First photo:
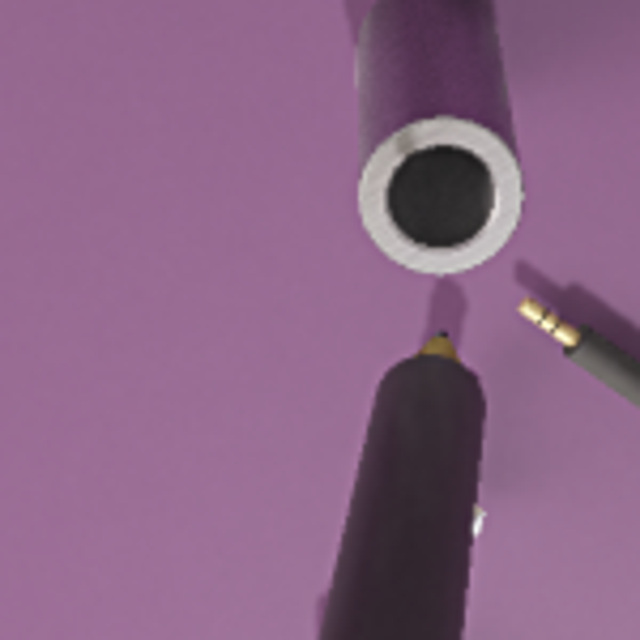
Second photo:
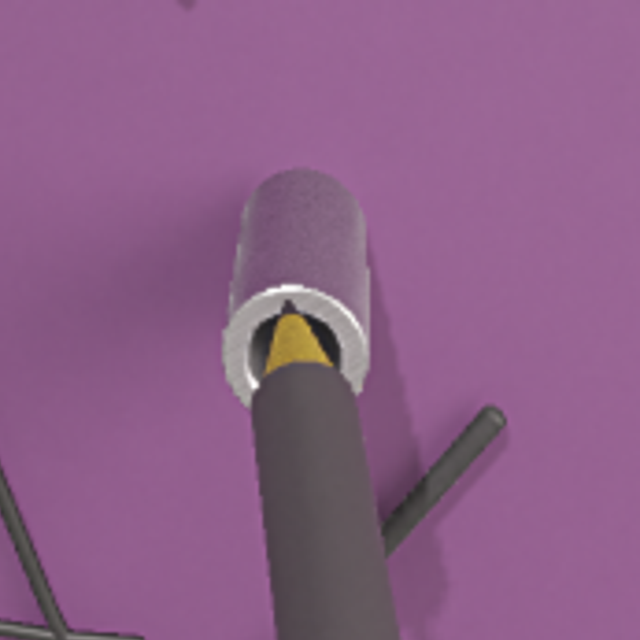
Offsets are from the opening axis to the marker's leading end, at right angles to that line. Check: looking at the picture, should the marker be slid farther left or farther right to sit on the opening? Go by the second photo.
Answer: Farther right
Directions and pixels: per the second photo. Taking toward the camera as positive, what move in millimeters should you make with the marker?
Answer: -15.6 mm
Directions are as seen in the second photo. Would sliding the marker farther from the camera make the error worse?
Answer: No
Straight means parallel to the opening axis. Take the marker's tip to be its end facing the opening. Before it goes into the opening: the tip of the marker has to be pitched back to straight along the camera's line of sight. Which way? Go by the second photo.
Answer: Away from the lens
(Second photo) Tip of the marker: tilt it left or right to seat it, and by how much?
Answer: Right by 7°
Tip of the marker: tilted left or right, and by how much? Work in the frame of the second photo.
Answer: Left by 7°
